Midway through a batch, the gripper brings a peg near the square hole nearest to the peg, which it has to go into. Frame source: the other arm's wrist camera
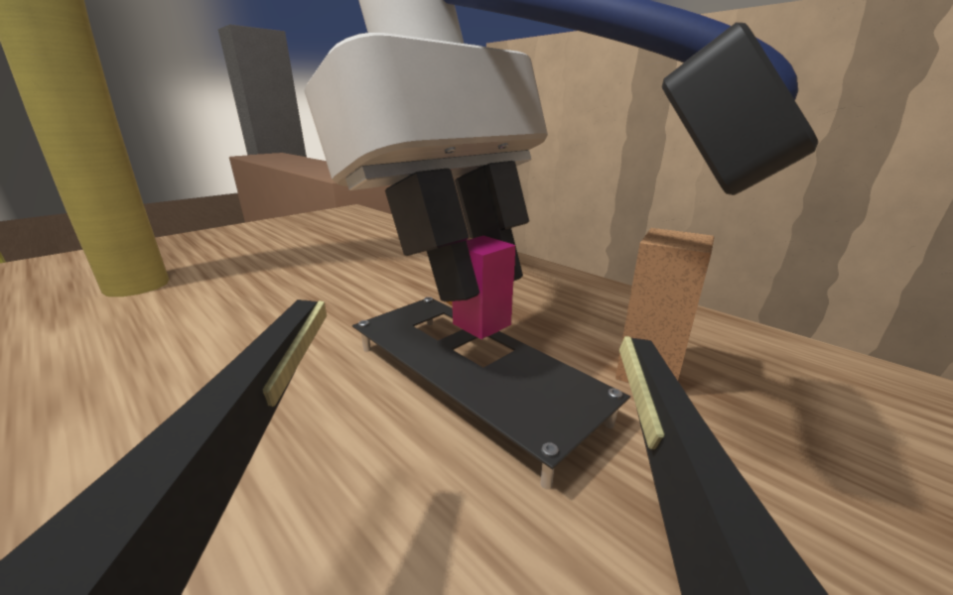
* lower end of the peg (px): (482, 324)
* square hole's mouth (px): (483, 349)
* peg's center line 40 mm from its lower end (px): (483, 256)
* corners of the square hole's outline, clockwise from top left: (451, 348), (483, 332), (516, 349), (483, 367)
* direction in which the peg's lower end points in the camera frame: [-0.01, 0.90, 0.44]
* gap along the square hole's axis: 17 mm
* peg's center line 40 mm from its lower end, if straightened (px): (482, 256)
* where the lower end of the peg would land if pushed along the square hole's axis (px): (481, 350)
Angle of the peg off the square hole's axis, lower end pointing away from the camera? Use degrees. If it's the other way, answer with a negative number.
0
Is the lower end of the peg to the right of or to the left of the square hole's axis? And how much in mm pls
left, 1 mm
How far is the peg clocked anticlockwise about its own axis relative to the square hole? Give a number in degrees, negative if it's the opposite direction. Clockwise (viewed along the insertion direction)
0
